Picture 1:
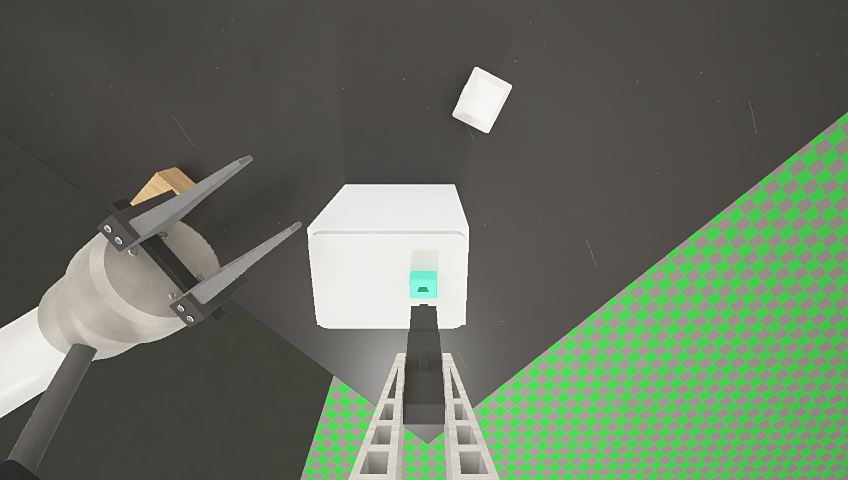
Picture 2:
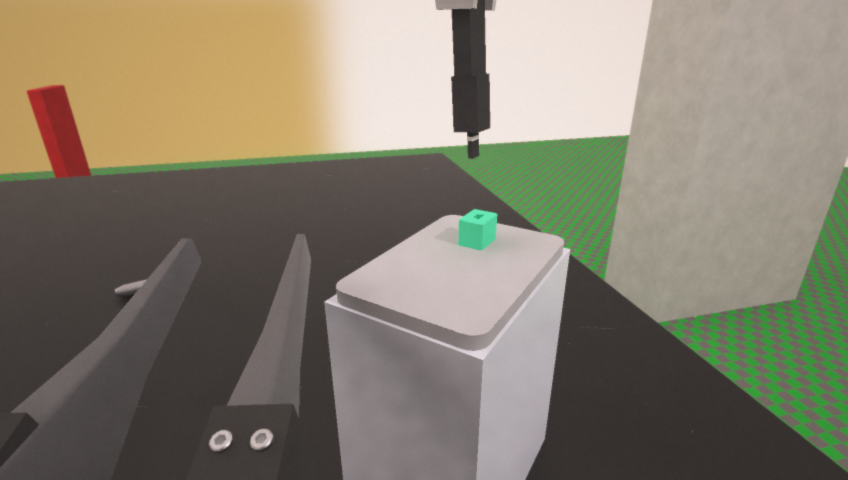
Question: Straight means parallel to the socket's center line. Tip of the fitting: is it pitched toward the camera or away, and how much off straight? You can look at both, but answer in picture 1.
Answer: Away, 4°

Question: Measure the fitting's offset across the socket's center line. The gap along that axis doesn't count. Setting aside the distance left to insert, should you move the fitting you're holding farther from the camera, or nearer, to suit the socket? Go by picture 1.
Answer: Farther

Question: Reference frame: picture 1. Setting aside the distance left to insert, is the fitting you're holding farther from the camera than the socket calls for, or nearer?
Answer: Nearer
